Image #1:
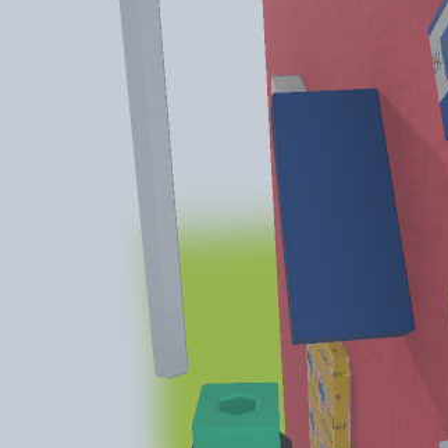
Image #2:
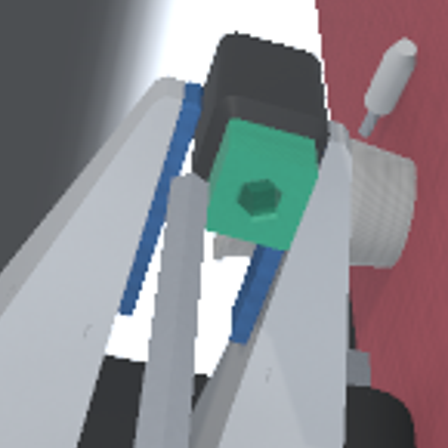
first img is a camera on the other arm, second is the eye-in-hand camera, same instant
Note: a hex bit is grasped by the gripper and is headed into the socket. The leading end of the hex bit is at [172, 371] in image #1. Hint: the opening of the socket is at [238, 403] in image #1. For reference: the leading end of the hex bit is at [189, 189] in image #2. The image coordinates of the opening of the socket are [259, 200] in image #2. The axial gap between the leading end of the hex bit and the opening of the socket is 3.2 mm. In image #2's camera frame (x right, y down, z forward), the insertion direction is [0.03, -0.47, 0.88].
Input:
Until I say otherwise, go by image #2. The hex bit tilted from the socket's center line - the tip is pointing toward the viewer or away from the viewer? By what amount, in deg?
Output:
Away, 0.7 degrees

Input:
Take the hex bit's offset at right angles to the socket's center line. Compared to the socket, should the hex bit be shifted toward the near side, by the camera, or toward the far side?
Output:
Toward the far side, 3.1 mm.

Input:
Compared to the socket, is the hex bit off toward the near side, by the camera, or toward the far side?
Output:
Toward the near side, 3.1 mm.

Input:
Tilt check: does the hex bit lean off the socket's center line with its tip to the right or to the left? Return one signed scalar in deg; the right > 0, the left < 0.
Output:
0.8

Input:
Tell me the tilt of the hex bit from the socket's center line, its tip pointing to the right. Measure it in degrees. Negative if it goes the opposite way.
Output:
0.8

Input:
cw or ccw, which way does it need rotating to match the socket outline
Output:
cw

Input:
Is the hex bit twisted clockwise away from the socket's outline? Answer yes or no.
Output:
No
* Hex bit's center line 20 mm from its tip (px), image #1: [155, 183]
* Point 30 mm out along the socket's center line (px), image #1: [226, 109]
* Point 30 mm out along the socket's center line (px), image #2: [263, 432]
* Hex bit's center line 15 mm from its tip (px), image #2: [178, 289]
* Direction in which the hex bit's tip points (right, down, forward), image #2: [0.04, -0.46, 0.89]
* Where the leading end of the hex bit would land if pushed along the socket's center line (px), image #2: [190, 170]
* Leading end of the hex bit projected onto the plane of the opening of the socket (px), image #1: [173, 398]
